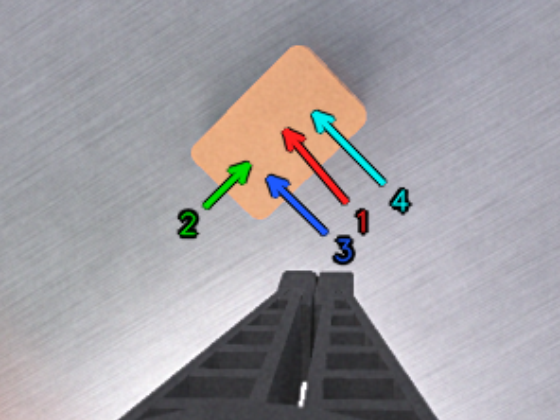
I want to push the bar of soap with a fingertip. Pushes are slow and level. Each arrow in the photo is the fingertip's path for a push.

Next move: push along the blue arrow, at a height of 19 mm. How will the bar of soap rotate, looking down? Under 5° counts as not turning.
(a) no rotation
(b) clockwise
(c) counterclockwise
b
